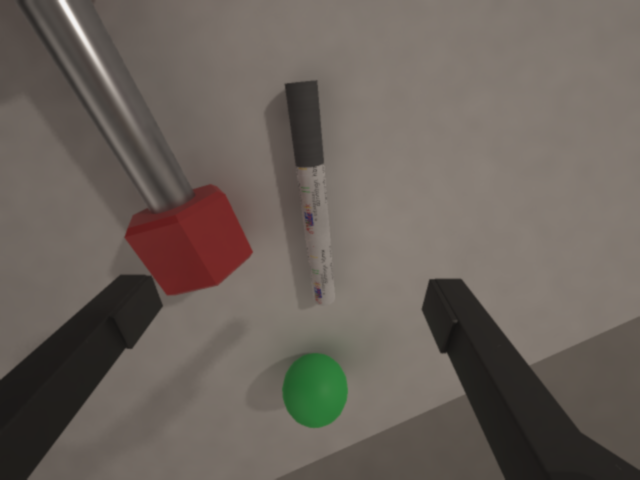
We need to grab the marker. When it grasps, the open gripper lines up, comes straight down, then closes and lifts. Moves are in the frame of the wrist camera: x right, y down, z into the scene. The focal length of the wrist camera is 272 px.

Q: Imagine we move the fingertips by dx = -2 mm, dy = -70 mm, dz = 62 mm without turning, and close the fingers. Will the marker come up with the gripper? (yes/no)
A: yes

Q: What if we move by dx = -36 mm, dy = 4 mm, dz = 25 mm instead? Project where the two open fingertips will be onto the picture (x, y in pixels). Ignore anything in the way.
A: [107, 288] and [315, 291]

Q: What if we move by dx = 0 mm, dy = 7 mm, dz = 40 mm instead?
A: [207, 290] and [392, 293]

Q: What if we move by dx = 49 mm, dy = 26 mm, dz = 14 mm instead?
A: [308, 353] and [540, 356]

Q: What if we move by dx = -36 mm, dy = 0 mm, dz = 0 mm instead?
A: [50, 290] and [315, 294]

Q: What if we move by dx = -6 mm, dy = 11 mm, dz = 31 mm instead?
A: [187, 302] and [384, 304]
